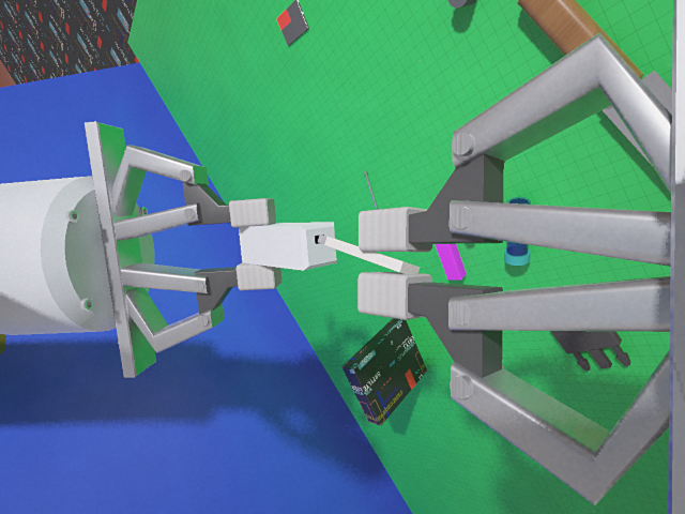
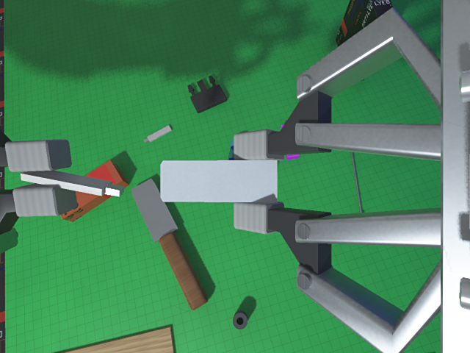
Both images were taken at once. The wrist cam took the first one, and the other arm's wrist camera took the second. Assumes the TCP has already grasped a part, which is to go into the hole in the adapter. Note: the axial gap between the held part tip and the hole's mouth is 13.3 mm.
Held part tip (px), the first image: (323, 239)
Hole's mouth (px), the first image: (319, 239)
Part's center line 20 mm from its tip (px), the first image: (367, 254)
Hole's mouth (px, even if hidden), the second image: (165, 186)
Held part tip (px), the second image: (122, 191)
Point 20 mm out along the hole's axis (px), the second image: (116, 186)
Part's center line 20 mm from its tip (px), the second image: (69, 181)
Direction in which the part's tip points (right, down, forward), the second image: [0.98, 0.19, -0.01]
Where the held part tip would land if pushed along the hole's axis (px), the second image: (157, 191)
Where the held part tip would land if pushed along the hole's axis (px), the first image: (297, 238)
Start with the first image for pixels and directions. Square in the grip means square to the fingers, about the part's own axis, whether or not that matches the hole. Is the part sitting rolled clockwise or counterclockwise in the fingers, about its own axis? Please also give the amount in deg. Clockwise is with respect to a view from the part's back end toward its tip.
Hard to tell from this view: somewhere between 25° clockwise and 5° counterclockwise. I'd look again from closer, or from another side.
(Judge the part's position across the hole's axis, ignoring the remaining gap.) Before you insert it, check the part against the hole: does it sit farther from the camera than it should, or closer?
Closer
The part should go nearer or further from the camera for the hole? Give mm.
Further, 9.6 mm.
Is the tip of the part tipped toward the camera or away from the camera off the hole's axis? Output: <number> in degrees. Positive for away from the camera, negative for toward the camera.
1
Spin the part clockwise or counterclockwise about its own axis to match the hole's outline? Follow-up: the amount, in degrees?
Hard to tell from this view: probably between 2° counterclockwise and 32° counterclockwise. A closer look or another angle would help.
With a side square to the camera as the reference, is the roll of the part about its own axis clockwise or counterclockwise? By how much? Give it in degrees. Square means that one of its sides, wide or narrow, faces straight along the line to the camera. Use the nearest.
Unclear from this view: probably between 17° clockwise and 13° counterclockwise. I'd look again from closer, or from another side.
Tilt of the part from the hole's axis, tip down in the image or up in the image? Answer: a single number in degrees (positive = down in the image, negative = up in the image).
-11
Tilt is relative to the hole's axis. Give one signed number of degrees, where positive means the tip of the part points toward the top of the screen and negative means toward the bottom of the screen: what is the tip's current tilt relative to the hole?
11
